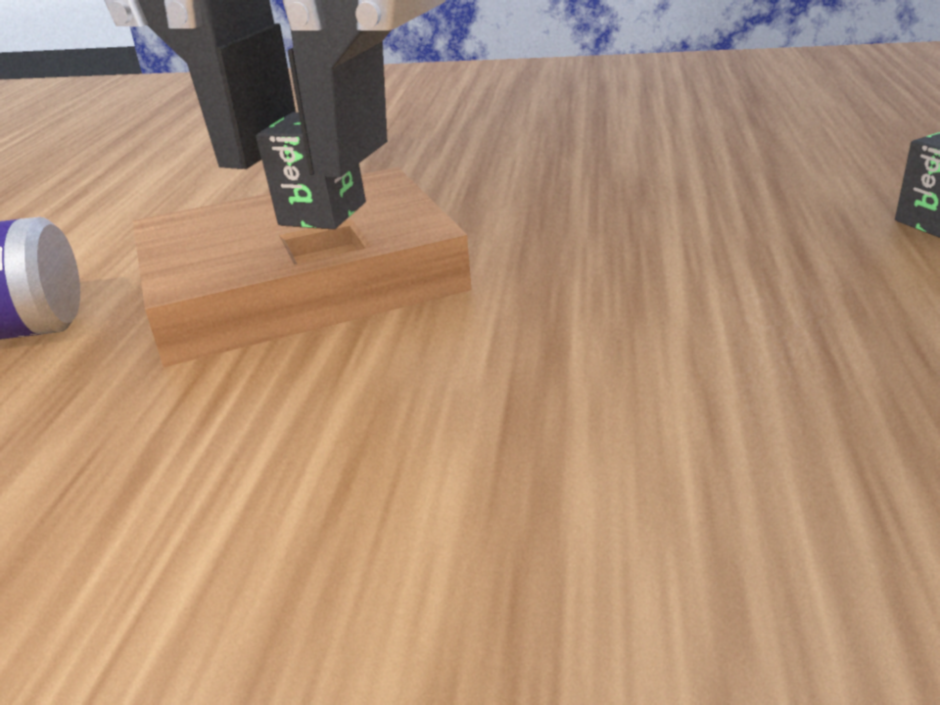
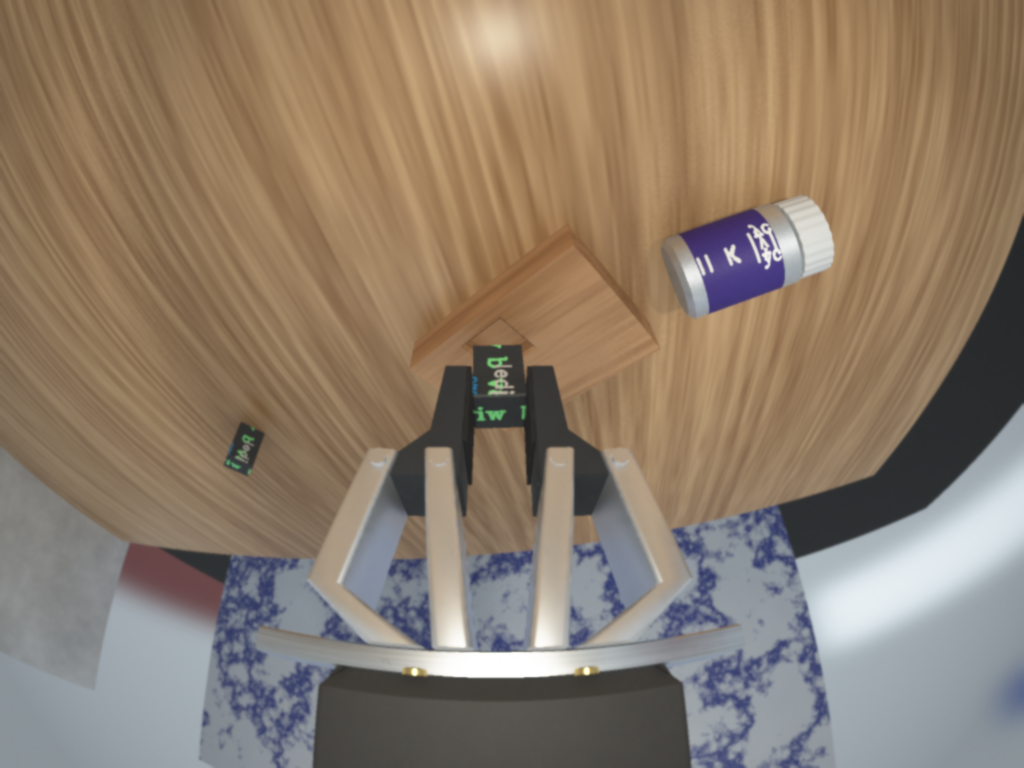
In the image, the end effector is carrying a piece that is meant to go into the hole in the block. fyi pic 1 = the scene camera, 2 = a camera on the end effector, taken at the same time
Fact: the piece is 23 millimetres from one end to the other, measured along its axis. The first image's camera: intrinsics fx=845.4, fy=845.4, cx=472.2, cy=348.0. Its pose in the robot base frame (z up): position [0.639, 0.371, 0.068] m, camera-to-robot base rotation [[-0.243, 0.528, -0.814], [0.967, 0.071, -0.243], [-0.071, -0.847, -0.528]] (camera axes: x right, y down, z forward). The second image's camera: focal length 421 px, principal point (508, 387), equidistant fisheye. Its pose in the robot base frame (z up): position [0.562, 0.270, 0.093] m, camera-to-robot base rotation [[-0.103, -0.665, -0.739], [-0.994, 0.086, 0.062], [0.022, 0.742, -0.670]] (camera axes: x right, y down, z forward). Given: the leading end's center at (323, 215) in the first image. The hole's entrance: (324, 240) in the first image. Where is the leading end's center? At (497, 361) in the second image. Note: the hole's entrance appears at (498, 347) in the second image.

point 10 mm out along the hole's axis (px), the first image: (317, 203)
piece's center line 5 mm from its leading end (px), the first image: (319, 196)
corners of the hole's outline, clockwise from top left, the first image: (283, 235), (349, 221), (366, 246), (297, 261)
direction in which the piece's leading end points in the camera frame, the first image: [0.10, 0.84, 0.53]
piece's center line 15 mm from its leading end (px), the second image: (498, 393)
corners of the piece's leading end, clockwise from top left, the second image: (474, 345), (519, 344), (518, 376), (476, 377)
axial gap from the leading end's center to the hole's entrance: 6.8 mm
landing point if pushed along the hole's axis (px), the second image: (497, 348)
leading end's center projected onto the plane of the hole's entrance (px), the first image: (327, 240)
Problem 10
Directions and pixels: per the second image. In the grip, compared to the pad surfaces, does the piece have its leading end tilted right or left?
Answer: left
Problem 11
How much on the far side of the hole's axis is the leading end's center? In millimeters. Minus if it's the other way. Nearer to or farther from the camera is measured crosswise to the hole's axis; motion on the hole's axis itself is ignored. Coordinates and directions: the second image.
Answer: +0.5
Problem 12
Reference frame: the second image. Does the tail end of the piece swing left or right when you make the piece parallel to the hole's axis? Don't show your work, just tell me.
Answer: left
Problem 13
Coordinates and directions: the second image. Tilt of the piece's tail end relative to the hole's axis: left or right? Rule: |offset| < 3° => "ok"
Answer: ok
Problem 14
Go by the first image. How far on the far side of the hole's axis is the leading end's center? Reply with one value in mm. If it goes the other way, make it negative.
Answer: +0.1
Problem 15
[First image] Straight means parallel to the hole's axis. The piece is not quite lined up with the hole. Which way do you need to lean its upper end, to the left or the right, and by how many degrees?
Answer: To the right, 2°
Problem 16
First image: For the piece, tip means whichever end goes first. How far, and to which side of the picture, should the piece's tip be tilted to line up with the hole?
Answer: 2° to the left
